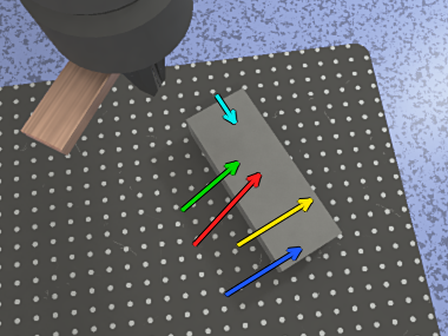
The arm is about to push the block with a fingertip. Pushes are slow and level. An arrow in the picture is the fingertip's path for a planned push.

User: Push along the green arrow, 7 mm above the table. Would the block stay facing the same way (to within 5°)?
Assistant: No.
